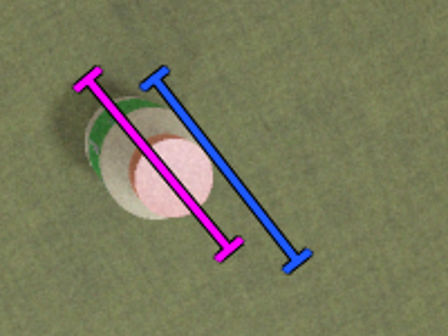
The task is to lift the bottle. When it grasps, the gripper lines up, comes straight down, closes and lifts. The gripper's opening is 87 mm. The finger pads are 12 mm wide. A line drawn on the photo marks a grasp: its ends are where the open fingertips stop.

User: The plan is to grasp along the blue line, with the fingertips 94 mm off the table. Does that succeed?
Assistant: No.
